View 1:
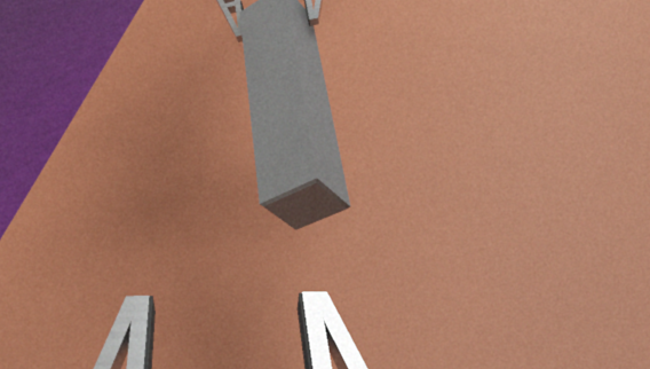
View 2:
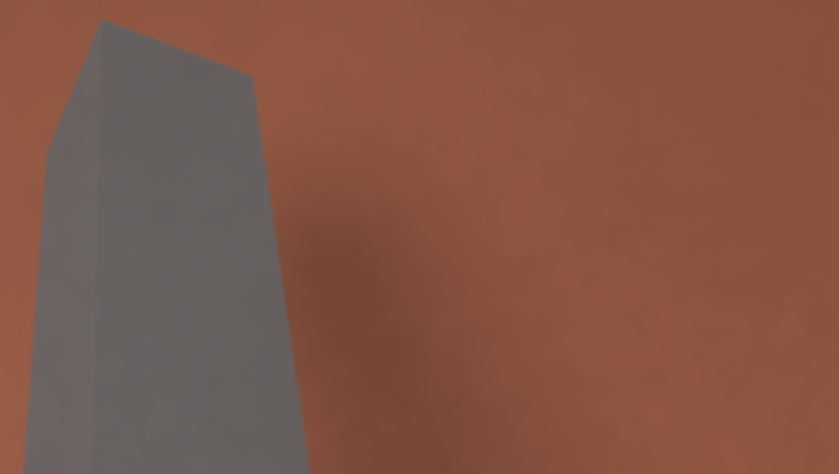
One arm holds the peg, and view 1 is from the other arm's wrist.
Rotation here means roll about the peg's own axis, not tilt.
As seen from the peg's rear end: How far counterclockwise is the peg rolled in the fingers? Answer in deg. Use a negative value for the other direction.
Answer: -24

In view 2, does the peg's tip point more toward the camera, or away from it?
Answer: away
